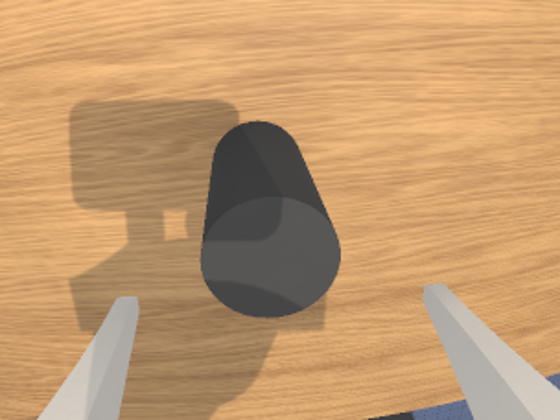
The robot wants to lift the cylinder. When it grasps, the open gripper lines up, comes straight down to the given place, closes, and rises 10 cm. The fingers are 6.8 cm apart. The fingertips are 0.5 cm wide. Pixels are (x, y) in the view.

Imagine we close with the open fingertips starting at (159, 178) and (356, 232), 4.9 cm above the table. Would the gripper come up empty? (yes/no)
no
